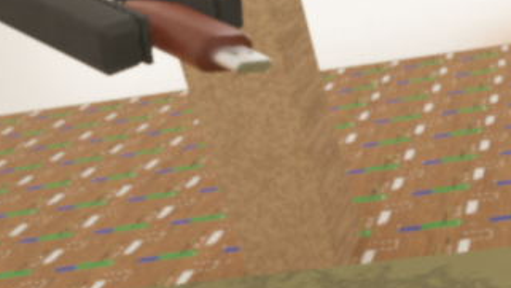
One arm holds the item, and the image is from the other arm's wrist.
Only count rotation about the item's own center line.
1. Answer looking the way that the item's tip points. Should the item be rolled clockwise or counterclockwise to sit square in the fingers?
clockwise

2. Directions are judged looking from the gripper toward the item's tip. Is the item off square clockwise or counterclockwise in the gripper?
counterclockwise

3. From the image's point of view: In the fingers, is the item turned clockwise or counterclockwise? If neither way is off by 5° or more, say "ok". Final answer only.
clockwise
